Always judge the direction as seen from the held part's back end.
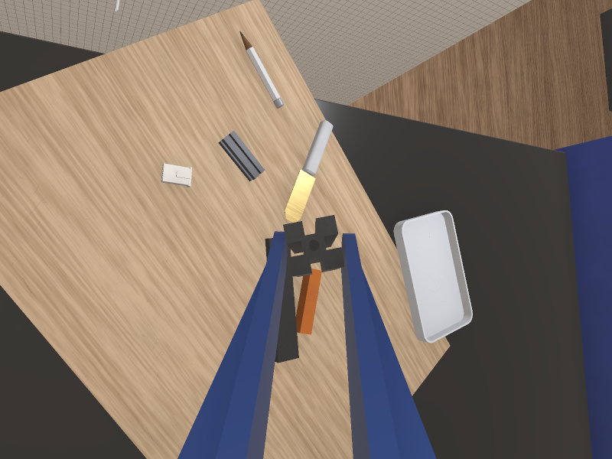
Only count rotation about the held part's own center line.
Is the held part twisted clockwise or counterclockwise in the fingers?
Counterclockwise
